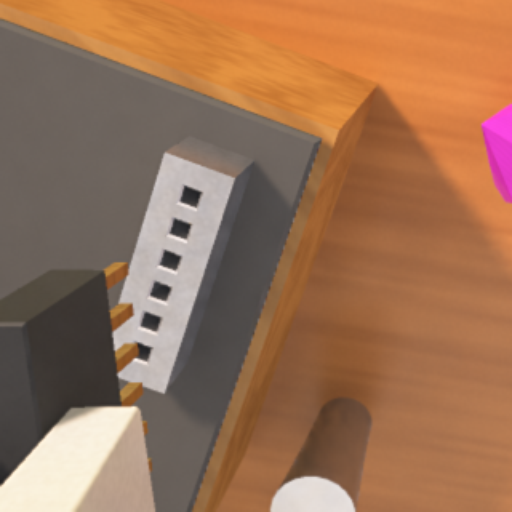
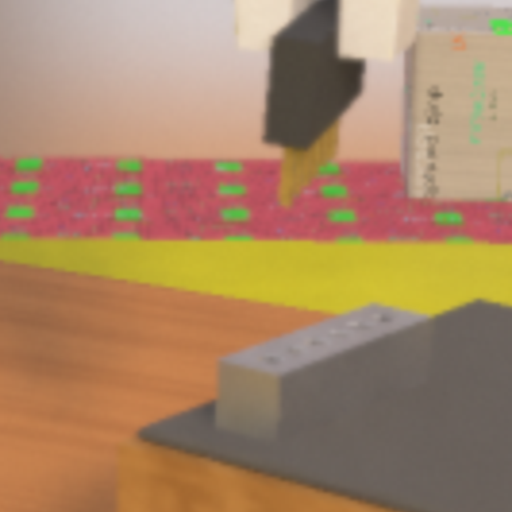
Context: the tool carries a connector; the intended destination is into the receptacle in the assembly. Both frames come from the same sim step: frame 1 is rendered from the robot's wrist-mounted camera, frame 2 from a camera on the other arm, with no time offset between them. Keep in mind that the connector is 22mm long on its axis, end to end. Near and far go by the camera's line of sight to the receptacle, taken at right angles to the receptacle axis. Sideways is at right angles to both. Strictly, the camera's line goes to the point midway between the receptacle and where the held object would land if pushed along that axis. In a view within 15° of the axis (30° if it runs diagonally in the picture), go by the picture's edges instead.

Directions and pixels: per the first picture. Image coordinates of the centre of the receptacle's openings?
(164, 277)

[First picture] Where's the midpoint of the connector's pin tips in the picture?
(134, 368)

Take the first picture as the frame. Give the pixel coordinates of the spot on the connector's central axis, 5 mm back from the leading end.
(112, 389)

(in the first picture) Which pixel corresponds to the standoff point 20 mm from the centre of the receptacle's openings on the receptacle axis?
(98, 344)

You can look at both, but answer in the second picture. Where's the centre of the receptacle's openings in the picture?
(328, 337)

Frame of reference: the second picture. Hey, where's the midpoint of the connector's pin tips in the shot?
(308, 179)

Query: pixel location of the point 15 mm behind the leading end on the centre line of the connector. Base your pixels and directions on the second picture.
(319, 68)

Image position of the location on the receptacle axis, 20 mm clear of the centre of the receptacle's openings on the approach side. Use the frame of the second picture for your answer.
(333, 190)

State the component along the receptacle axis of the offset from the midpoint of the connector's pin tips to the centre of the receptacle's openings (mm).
20.4

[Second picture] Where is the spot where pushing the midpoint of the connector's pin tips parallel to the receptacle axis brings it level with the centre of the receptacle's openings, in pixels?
(304, 328)

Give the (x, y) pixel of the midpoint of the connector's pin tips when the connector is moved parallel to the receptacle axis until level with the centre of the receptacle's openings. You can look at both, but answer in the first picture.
(195, 296)

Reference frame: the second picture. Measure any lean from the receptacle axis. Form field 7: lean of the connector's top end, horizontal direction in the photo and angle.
Right, 3.8°

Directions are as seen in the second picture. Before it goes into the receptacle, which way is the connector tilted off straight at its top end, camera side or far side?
Camera side

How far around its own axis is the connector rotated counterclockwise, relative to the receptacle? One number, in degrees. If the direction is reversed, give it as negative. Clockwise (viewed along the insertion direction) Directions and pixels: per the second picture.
22.9

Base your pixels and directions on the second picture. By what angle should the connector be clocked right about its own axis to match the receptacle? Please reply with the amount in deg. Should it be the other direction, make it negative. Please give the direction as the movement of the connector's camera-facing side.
-22.9

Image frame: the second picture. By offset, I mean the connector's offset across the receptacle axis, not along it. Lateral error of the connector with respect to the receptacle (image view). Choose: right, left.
Left

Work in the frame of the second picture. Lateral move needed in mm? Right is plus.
3.3 mm

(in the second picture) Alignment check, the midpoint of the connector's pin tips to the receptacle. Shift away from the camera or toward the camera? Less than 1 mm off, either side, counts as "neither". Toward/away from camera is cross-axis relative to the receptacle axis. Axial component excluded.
Toward
